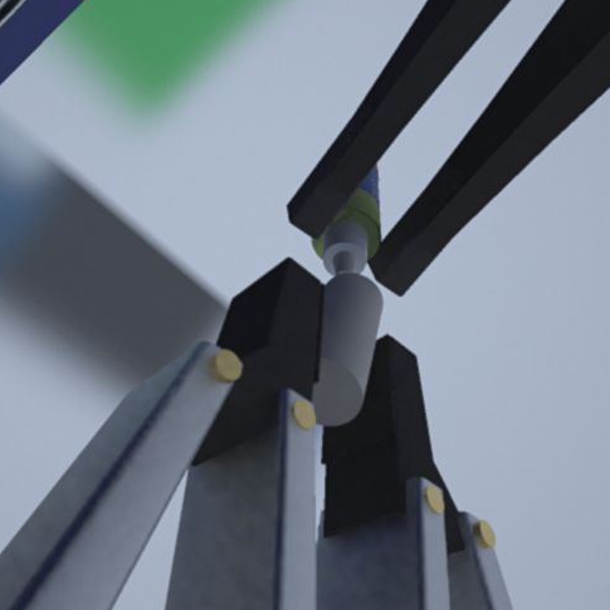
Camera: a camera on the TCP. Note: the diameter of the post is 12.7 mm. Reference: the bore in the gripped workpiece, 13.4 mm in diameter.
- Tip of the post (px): (343, 277)
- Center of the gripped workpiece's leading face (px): (352, 300)
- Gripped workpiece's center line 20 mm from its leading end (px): (338, 342)
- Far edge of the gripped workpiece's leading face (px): (350, 326)
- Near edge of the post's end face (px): (343, 270)
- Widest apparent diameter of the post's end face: 15 px
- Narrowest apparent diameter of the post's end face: 12 px
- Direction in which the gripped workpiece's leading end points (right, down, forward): [0.30, -0.37, 0.88]
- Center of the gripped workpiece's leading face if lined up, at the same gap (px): (342, 290)
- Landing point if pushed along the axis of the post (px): (352, 287)

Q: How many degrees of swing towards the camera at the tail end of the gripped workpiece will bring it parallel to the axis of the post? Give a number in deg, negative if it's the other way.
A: -7

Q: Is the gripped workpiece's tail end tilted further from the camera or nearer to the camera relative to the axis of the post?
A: Nearer

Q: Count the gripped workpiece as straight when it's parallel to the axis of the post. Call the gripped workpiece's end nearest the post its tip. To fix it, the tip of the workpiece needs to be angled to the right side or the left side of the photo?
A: It needs to be angled to the left side.

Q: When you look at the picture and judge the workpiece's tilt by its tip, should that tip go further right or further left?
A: The tip should go further left.

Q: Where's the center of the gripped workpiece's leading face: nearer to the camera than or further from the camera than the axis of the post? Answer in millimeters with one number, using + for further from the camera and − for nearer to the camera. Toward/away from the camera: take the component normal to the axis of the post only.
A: 3

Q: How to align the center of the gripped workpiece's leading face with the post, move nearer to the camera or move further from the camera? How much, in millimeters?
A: 3 mm nearer
